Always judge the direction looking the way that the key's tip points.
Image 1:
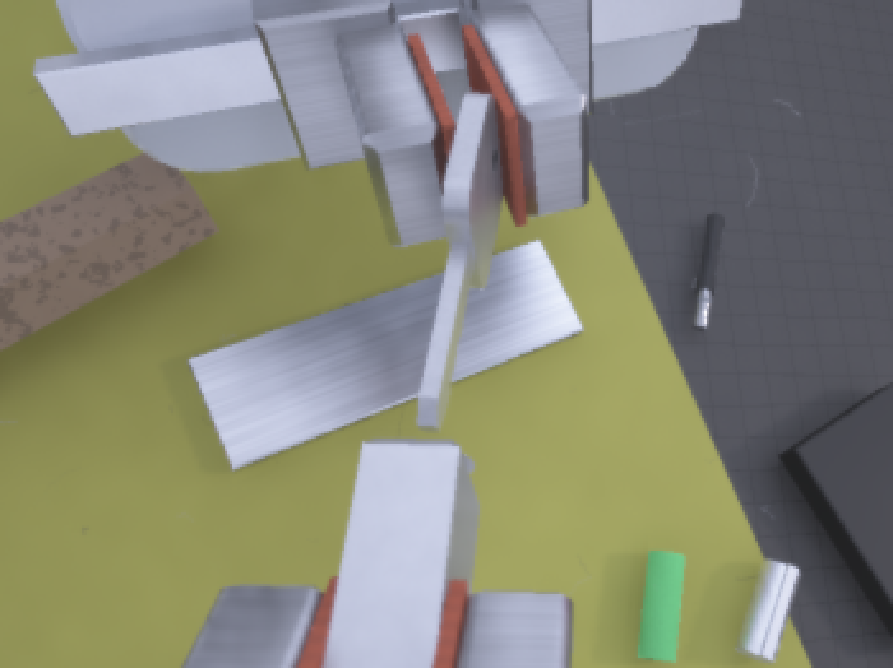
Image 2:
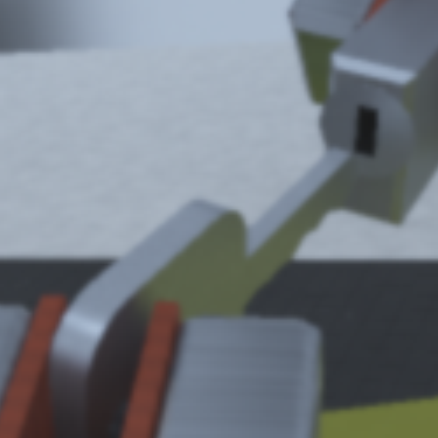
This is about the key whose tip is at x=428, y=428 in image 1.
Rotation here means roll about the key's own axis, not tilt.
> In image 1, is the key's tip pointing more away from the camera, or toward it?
Toward
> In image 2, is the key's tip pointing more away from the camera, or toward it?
Away
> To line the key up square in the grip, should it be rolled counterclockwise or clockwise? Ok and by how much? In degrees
Counterclockwise, 2°
